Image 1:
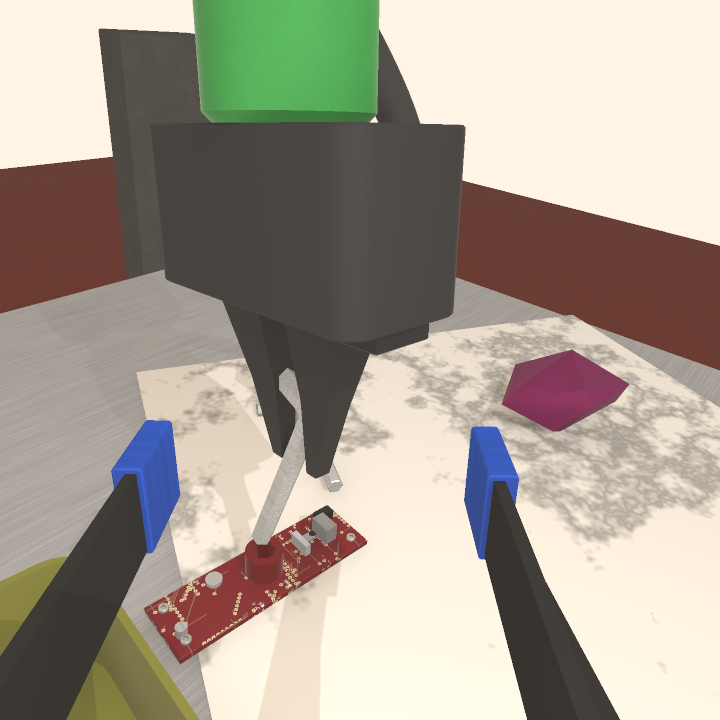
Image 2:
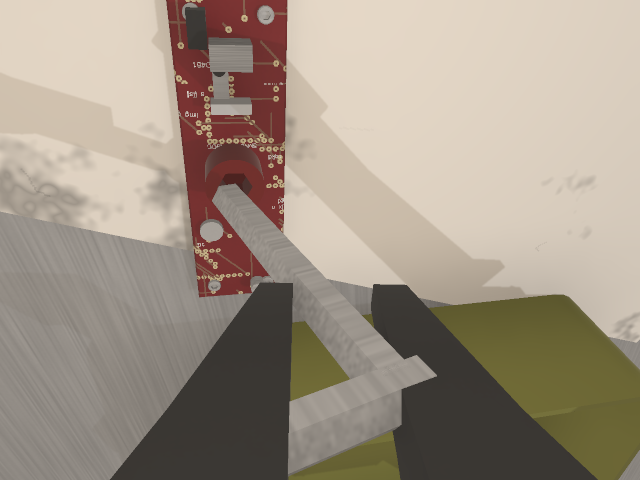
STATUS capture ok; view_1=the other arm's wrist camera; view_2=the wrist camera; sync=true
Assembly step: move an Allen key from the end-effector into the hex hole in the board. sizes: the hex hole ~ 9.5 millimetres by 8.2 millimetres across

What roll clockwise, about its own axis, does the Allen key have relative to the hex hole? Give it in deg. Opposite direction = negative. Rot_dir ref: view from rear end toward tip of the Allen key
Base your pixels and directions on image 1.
0
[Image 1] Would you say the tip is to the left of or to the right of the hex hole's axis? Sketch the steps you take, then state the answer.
Tip at [261, 537], hex hole at [264, 550]
Gap along the axis ≈ 5.7 mm
Pushed straight in, it lands at [261, 547]
Its miss has a component of 3.1 px to the left
Scale that way ≈ 2.42 px/mm
Offset = 3.1 / 2.42 = 1.3 mm
Answer: left
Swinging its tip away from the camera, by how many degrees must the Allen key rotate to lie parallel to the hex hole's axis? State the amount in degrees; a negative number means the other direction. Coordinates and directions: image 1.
-10
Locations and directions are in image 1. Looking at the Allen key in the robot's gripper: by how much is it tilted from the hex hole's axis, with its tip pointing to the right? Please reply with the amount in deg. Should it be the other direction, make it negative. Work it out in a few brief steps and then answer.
Tip at [261, 537]
50 mm back along its center line: [293, 459]
If it were straight, that would be at [261, 441]
The difference has a component of 31.9 px to the right
At about 2.72 px/mm, that's 31.9 / 2.72 = 11.7 mm
Its rear end leans asin(11.7 / 50) = 14° that way, so its tip points to the left
Answer: -14
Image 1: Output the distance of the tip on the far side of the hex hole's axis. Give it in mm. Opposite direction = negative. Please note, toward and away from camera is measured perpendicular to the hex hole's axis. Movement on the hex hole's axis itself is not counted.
1.8
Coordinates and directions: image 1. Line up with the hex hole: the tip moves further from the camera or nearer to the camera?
nearer
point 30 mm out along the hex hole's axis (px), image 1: [264, 496]
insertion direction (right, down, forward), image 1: [-0.08, 0.87, 0.49]
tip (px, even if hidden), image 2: [227, 197]
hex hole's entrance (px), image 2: [235, 187]
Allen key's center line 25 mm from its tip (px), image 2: [262, 238]
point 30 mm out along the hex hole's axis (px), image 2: [241, 249]
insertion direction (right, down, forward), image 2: [-0.19, -0.56, 0.81]
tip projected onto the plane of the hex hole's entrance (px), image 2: [226, 187]
